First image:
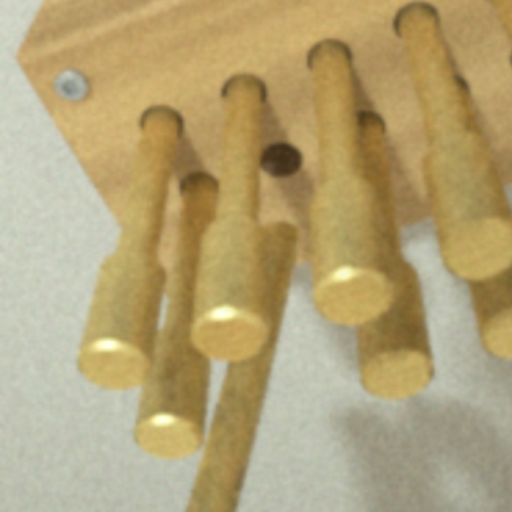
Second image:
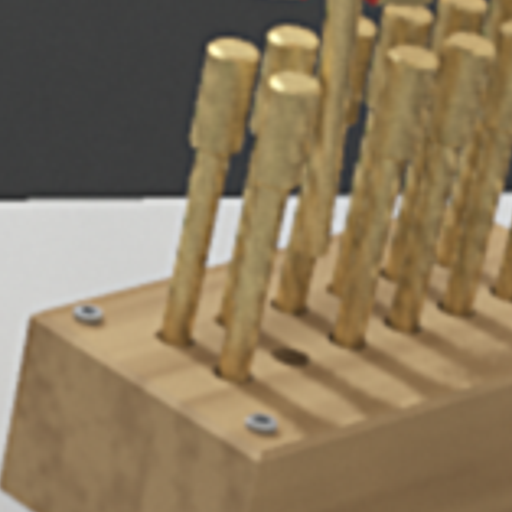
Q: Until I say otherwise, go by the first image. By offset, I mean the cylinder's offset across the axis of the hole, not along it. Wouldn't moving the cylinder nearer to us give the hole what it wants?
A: No

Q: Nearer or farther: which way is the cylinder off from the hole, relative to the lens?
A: Nearer

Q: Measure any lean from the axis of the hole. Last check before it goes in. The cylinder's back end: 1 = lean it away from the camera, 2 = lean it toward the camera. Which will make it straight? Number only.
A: 2

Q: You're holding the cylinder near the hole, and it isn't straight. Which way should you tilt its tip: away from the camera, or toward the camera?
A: away

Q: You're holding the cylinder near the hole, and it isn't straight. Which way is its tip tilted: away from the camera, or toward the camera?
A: toward

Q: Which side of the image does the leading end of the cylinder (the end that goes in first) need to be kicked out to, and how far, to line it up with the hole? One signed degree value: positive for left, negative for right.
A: 9.3°

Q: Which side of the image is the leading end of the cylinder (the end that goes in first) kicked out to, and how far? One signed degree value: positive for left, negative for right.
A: -9.3°

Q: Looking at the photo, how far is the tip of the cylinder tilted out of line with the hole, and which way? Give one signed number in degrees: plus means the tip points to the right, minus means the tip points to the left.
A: 9.3°
